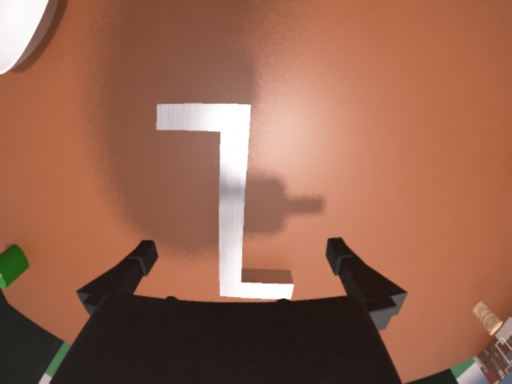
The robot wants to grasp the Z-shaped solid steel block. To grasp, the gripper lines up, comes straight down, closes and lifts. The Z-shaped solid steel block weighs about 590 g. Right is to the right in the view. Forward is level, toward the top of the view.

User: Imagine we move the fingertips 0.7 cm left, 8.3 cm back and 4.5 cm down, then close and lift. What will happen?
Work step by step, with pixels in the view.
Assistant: Open fingertips: (187, 297) and (291, 298)
Their height above the table: 1.3 cm
Way in: clear.
Between the pads: nothing. They close 0.2 cm to the side of it.
Answer: The fingers miss it, and close on air.

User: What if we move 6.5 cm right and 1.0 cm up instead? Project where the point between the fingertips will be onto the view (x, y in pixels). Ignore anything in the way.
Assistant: (362, 256)

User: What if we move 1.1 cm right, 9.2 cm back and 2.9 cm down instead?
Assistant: (258, 320)

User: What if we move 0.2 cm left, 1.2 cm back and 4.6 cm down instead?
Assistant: (241, 230)

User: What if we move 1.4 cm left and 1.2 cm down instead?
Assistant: (217, 238)

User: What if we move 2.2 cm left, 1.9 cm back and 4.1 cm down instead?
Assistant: (213, 241)

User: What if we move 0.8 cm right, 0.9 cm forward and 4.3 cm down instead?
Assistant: (254, 204)

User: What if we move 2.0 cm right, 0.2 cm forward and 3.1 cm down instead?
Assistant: (273, 222)
